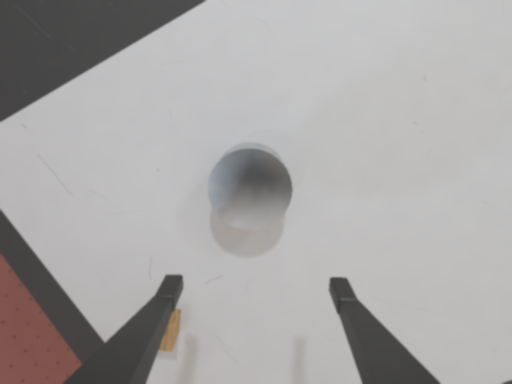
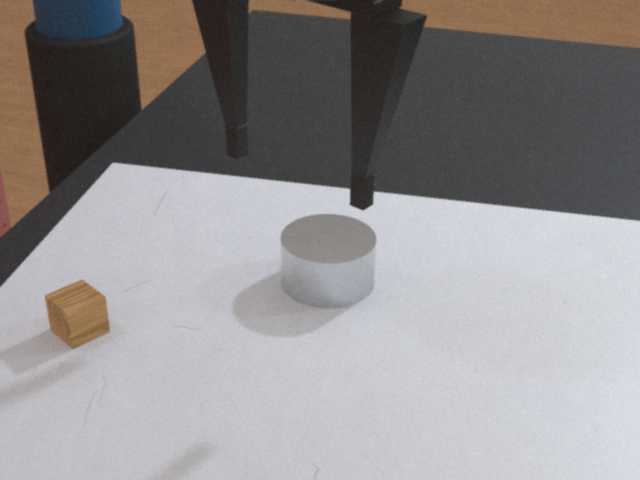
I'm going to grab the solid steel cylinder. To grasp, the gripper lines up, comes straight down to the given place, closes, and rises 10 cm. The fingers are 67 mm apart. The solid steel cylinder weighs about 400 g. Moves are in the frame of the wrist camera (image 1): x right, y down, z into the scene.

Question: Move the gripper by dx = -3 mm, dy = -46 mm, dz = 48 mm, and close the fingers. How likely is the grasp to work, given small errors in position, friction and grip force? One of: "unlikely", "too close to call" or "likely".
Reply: likely
